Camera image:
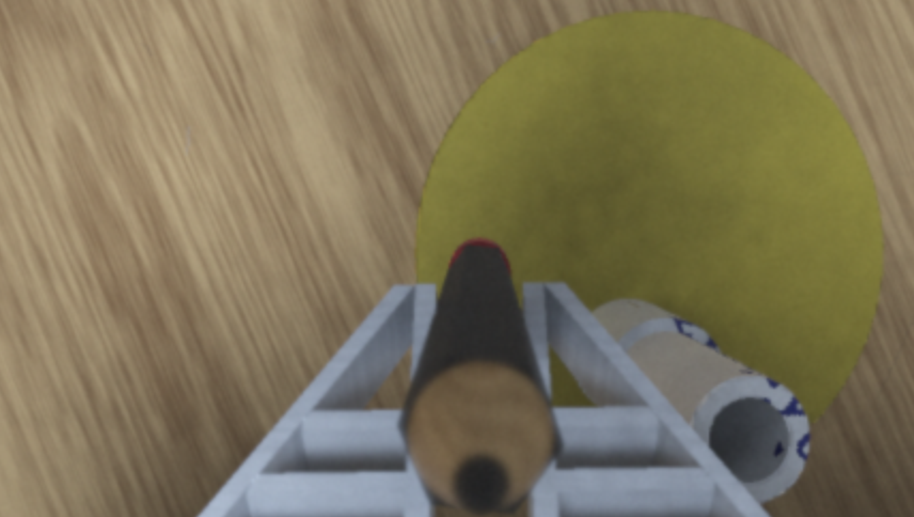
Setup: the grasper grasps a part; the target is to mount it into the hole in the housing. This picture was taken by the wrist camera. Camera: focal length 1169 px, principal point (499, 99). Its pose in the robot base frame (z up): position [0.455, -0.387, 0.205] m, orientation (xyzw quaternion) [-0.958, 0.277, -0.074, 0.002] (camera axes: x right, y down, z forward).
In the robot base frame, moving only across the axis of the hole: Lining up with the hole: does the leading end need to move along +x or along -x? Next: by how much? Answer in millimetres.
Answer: +x, 16.8 mm

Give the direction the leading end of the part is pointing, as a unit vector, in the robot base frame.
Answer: [0.09, -0.08, -0.99]

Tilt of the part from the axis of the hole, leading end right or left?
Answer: Right

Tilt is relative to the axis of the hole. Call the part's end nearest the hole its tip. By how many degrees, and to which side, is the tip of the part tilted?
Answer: 7° to the right

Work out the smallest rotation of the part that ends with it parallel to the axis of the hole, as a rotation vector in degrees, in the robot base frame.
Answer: [5, 5, 0]

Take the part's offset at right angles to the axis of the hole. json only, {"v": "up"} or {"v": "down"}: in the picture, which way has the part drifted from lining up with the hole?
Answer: {"v": "up"}

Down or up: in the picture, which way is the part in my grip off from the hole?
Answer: up

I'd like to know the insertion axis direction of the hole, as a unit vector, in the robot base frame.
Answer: [0.00, 0.00, -1.00]

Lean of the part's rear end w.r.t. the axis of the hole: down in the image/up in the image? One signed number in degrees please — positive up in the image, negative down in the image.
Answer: 1
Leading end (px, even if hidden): (479, 267)
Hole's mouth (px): (750, 440)
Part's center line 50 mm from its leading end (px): (479, 319)
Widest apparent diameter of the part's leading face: 43 px
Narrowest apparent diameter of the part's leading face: 42 px
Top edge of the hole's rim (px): (749, 398)
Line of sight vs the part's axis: 4°
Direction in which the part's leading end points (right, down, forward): [-0.02, 0.06, 1.00]
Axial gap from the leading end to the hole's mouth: 2.1 mm
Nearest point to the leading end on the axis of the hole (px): (756, 445)
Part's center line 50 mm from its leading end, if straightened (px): (559, 330)
